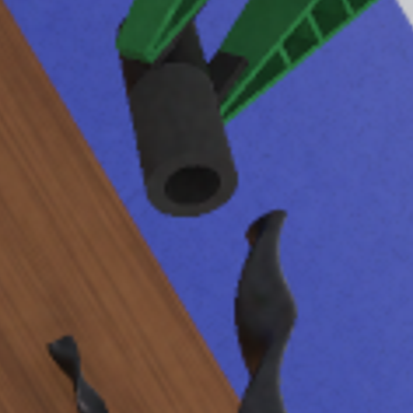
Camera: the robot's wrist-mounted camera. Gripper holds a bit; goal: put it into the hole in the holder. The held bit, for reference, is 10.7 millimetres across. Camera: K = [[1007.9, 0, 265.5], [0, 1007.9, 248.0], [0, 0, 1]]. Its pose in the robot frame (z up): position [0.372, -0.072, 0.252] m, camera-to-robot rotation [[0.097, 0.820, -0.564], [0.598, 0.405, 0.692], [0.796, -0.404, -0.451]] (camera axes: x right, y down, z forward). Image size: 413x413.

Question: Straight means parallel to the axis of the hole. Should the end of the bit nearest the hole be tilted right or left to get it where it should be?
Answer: left

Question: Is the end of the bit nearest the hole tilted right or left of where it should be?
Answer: right

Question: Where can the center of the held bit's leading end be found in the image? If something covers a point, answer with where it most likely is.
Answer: (265, 225)

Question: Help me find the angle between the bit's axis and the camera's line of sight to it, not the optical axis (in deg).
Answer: 49°

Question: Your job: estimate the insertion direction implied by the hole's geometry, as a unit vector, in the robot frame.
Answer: [-0.99, 0.00, -0.15]

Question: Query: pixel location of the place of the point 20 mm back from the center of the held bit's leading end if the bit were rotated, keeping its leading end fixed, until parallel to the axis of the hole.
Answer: (291, 313)

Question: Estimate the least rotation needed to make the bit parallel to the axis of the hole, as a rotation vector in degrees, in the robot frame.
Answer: [-1, -10, 7]

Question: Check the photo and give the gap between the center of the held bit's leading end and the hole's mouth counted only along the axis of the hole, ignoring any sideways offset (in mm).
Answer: 24.4 mm

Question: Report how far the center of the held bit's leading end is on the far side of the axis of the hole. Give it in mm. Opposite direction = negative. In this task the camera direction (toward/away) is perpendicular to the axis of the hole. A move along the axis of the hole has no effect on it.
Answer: -11.1

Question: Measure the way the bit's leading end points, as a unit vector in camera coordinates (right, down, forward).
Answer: [0.00, -0.77, 0.63]

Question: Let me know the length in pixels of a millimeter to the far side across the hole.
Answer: 3.4

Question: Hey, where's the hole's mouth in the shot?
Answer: (192, 185)

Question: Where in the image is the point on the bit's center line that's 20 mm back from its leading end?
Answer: (265, 316)

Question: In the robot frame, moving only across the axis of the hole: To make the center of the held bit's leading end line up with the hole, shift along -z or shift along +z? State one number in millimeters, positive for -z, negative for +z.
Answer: 15.4

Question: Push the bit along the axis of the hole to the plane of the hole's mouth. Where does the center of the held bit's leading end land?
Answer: (239, 133)
